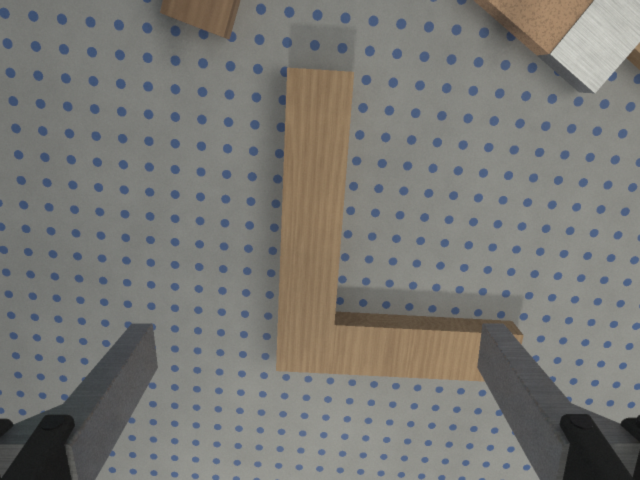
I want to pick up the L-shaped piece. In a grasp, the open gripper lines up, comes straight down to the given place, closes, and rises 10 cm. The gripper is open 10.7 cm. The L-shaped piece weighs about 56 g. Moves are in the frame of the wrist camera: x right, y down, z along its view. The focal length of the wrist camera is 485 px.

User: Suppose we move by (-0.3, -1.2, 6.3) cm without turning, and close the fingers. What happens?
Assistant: The fingers miss it, and close on air.
